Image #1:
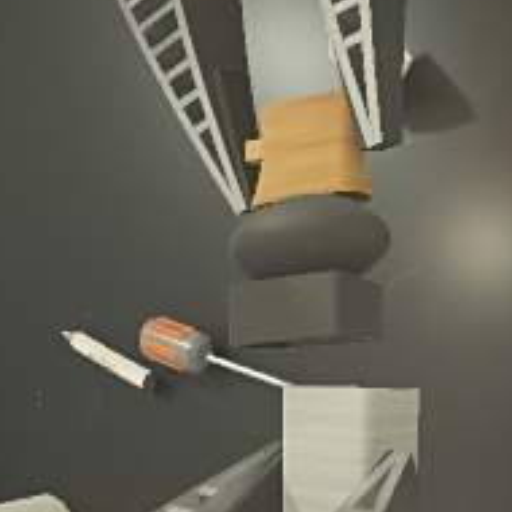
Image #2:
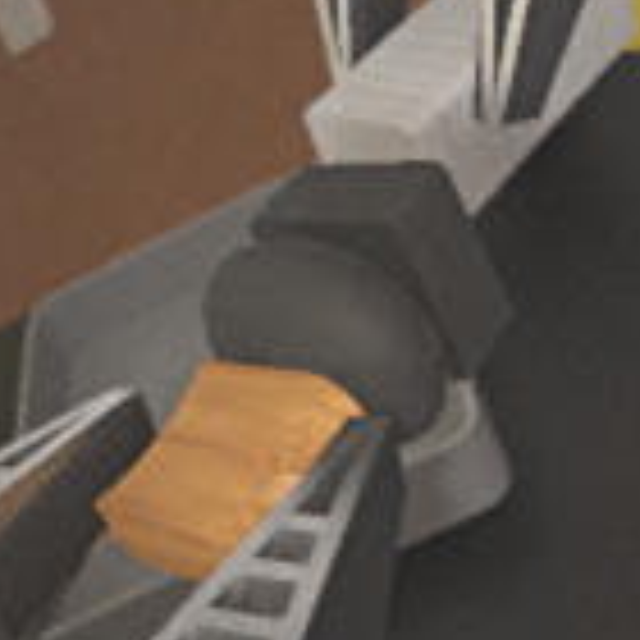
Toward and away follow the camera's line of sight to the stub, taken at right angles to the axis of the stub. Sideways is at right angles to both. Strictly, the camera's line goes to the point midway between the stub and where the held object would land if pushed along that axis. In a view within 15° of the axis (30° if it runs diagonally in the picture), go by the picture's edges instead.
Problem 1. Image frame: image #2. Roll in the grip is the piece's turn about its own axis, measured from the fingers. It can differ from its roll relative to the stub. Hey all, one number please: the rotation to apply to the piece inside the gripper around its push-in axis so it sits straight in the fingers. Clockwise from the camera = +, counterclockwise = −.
11°
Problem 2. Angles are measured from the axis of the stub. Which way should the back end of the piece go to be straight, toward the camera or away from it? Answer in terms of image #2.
Away from the camera, by 6°.
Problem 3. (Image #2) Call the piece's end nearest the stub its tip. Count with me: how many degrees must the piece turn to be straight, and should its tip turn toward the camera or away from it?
6 degrees, toward the camera.
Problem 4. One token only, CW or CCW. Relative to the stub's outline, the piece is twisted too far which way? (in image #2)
CCW
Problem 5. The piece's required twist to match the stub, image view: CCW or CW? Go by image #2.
CW
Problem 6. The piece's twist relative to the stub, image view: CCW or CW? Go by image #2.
CCW
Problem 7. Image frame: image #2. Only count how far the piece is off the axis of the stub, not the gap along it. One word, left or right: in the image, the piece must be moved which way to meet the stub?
left
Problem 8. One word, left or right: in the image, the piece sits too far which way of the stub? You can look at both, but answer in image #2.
right
